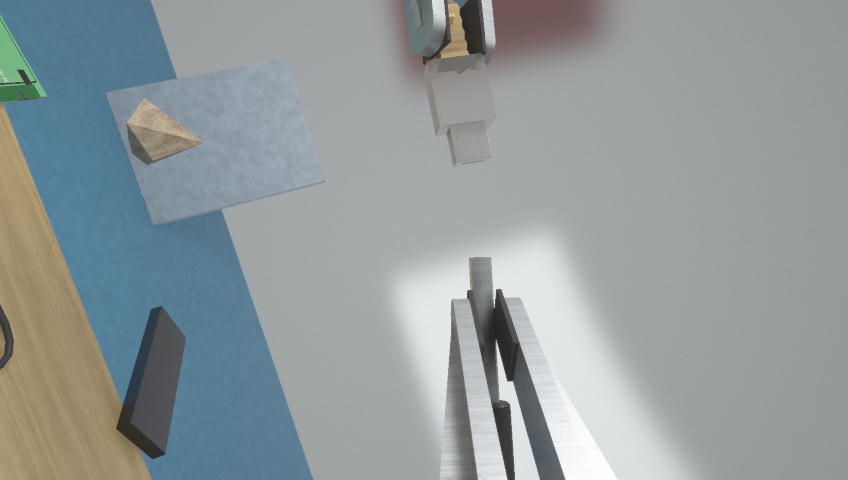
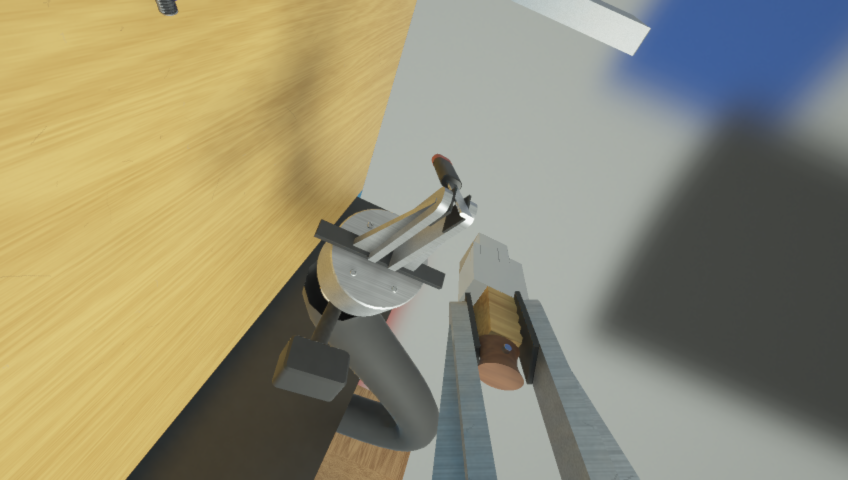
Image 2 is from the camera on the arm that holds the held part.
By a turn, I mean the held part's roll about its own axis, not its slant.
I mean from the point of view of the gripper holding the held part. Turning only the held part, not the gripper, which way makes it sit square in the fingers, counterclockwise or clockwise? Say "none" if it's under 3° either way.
Counterclockwise
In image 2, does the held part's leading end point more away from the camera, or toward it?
Away
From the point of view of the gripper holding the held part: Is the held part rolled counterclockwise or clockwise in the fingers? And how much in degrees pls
Clockwise, 27°
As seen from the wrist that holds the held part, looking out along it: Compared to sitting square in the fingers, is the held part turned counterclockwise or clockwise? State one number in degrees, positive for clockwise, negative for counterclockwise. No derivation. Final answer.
27
